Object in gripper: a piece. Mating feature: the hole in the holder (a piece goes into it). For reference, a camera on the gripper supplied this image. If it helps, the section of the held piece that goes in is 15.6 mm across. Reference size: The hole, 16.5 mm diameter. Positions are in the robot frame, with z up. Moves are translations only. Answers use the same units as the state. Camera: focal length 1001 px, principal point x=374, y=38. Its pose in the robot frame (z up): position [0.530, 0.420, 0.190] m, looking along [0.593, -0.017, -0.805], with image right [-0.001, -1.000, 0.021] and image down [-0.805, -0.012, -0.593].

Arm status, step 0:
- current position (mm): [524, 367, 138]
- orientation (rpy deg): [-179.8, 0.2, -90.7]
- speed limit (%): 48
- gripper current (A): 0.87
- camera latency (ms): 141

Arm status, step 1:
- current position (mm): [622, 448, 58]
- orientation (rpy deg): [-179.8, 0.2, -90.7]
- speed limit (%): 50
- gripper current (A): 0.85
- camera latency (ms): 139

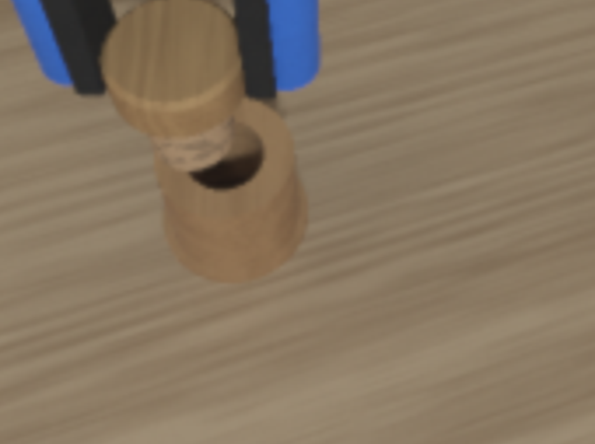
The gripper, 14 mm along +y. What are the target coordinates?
[622, 462, 58]
